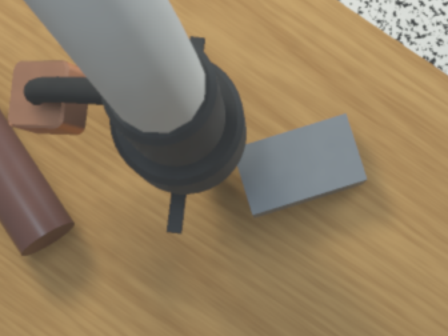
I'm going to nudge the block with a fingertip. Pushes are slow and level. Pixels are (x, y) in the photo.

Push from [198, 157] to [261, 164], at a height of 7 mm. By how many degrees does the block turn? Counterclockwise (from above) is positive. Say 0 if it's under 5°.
0
